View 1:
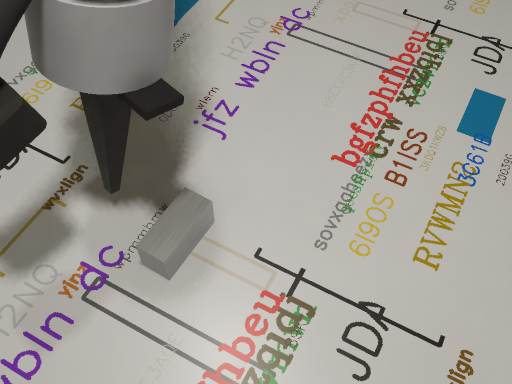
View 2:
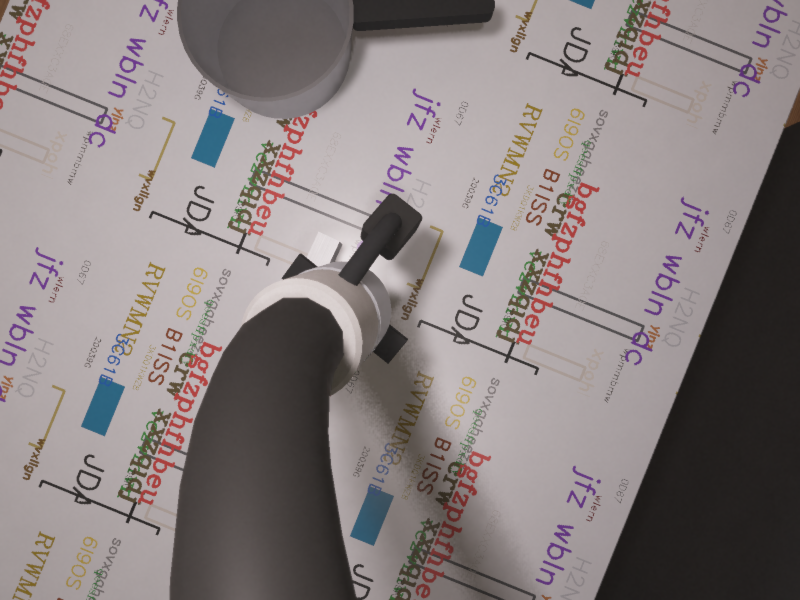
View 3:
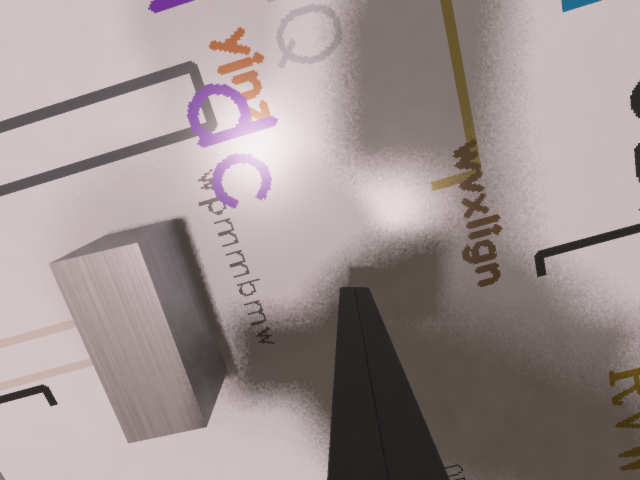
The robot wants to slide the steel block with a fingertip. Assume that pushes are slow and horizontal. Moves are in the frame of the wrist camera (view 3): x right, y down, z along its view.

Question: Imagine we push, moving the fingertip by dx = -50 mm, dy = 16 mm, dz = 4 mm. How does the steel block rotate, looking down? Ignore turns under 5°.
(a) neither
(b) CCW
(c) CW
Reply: c

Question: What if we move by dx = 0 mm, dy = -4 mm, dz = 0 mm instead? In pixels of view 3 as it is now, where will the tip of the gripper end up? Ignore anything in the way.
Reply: (353, 280)

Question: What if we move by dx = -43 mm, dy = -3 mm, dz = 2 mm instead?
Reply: (192, 285)

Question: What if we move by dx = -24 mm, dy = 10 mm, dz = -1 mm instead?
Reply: (261, 336)

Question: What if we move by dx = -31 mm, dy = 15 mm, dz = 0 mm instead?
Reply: (234, 350)
